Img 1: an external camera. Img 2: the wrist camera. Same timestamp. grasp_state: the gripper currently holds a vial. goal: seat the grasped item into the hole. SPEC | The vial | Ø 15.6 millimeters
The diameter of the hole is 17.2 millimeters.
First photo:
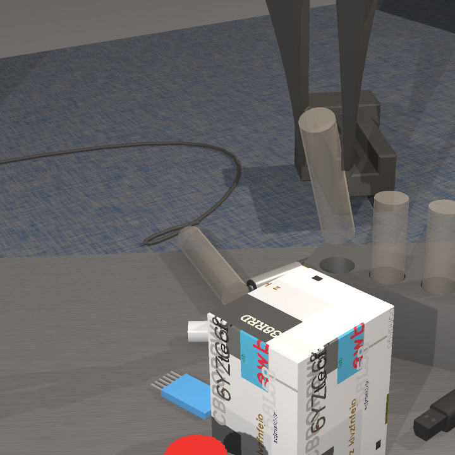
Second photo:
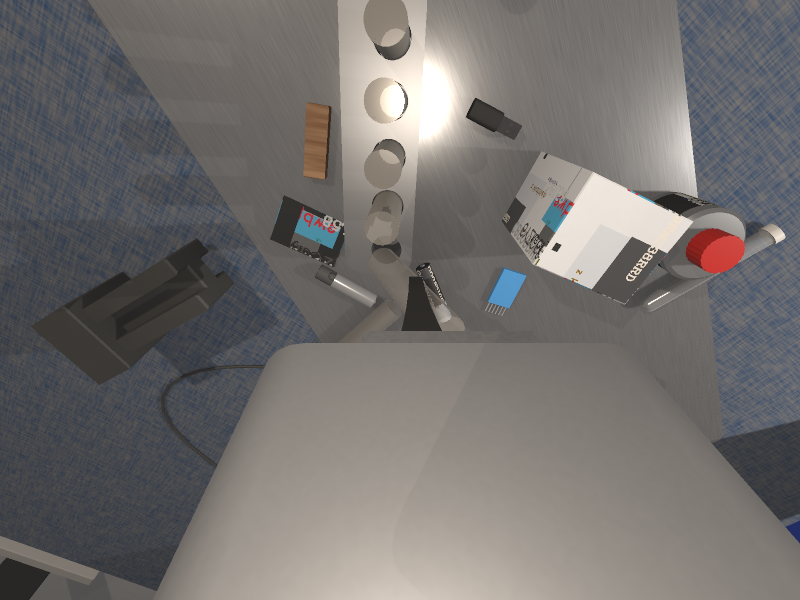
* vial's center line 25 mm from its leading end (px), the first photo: [331, 197]
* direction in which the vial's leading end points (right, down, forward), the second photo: [-0.37, -0.46, 0.80]
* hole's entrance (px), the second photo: [386, 249]
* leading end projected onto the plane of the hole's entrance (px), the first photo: [337, 263]
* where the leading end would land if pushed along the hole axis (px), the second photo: [384, 250]
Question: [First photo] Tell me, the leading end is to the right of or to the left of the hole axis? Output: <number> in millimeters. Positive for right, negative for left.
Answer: +0.4
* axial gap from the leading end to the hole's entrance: 16.8 mm
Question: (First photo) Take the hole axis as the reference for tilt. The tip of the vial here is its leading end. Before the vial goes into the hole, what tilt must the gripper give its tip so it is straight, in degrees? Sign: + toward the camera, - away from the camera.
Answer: +23°
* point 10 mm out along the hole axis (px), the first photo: [337, 246]
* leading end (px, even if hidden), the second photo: [381, 261]
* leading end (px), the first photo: [338, 232]
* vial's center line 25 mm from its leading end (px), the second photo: [399, 280]
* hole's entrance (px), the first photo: [337, 265]
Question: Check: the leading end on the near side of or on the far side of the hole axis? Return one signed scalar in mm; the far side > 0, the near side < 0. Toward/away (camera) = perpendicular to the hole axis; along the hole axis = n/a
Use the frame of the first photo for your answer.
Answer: +1.3
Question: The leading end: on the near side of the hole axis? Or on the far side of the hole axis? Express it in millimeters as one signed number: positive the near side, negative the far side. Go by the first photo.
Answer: -1.3
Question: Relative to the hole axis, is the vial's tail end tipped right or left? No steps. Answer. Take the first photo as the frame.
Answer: left
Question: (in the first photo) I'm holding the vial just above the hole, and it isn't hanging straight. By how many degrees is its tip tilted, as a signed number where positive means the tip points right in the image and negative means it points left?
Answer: 8°
